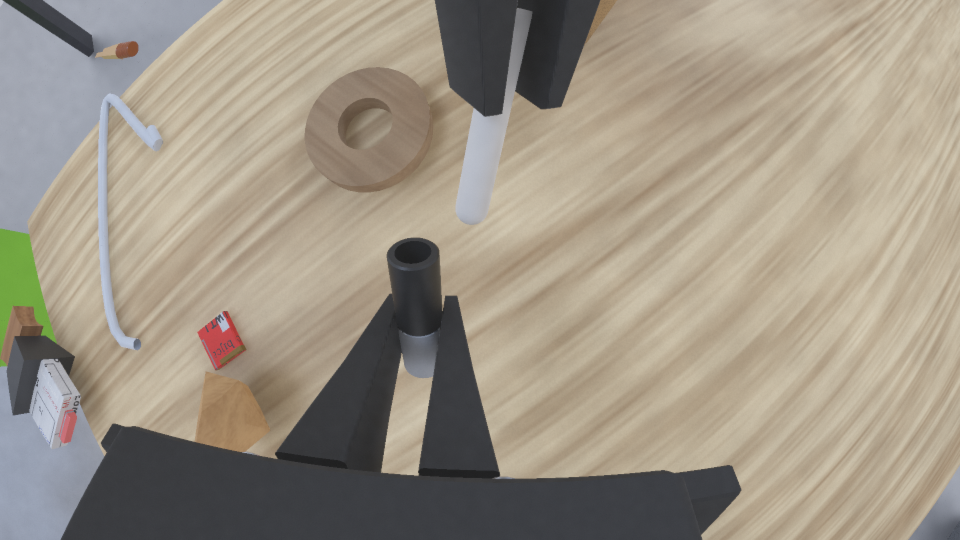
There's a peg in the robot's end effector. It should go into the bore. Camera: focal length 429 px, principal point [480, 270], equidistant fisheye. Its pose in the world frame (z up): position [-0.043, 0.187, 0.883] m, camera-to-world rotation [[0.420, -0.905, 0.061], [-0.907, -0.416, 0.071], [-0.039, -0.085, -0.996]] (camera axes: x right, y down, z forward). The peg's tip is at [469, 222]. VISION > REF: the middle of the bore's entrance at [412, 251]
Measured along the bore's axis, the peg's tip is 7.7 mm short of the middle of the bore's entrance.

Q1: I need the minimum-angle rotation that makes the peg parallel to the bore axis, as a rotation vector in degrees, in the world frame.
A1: [-4, -8, 6]
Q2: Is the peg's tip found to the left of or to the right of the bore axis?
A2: right
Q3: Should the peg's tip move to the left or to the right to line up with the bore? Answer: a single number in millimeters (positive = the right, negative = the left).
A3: -11.1
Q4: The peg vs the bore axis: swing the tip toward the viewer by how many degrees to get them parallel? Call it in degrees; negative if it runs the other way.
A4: -5
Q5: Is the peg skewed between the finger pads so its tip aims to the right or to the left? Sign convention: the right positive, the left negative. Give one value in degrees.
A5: -11
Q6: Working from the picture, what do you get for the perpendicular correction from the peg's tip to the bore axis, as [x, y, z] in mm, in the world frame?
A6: [-4.1, 10.4, 0.1]
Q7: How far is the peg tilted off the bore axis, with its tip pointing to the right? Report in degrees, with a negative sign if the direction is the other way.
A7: -10
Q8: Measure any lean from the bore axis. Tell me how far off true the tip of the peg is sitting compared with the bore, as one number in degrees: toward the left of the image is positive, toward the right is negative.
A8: 10°
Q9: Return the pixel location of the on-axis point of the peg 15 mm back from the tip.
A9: [484, 146]
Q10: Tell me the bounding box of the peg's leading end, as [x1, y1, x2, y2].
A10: [461, 218, 476, 226]
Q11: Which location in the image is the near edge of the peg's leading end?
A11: [469, 226]
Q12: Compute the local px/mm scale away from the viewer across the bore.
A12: 3.1
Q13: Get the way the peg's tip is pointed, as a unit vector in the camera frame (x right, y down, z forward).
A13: [-0.19, 0.81, 0.55]
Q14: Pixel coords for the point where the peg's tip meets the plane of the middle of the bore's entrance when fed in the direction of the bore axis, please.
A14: [468, 254]
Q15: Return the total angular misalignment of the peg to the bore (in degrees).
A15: 11 degrees
